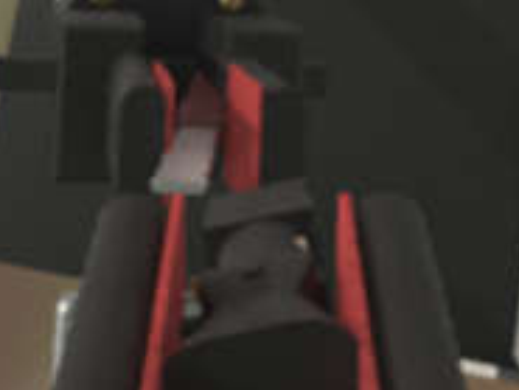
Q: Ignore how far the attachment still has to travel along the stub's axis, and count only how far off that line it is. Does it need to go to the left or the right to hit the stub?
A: left

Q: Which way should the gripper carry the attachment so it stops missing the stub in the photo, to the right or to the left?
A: It should carry it to the left.

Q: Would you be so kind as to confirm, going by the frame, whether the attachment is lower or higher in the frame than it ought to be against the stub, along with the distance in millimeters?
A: Lower, 2 mm

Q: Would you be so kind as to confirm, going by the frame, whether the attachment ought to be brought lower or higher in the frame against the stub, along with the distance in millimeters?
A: Higher, 2 mm

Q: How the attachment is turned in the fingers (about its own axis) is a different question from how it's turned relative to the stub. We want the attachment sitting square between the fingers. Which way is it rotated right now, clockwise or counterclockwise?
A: Right now it's rotated counterclockwise, by 12°.

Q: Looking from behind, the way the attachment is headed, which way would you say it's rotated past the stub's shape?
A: Counterclockwise.

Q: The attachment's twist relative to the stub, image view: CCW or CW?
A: CCW
